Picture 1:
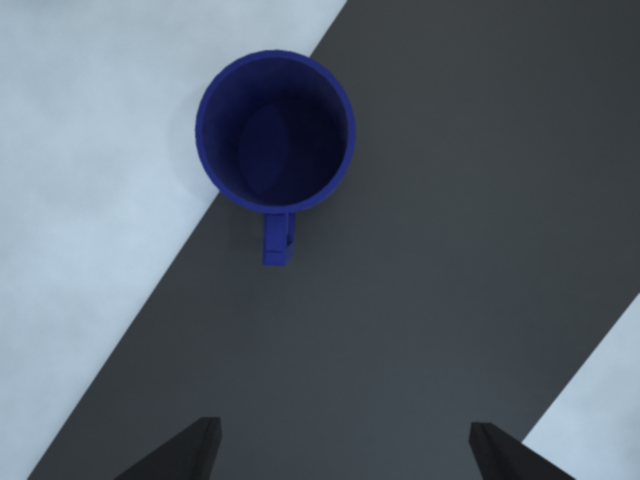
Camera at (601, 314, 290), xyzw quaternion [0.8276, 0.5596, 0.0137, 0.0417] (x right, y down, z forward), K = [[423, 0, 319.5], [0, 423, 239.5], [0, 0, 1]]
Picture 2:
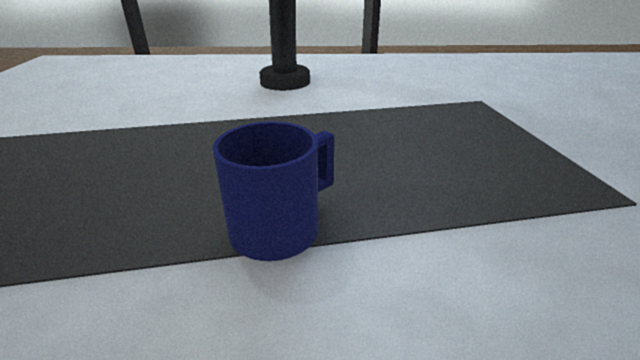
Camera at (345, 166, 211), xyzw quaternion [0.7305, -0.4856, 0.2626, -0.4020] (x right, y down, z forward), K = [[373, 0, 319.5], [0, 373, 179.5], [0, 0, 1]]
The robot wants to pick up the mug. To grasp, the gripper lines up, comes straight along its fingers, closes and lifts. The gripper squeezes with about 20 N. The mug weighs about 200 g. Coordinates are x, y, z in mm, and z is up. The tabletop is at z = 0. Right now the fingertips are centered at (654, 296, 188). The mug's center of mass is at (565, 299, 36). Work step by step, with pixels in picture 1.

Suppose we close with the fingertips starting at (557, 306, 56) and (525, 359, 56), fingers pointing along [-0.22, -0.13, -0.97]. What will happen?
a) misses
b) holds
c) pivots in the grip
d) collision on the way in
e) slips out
Open fingertips: (286, 135) and (356, 40)
Their height above the table: 56 mm
Way in: clear.
The fingers overlap it by 30 mm from their tips.
Width at the pads: 7 mm
Once gripped, the pads press on it about 5° from head-on.
Weight: about 200 g
Center of mass: (285, 157)
The pads can hold that.
Answer: b
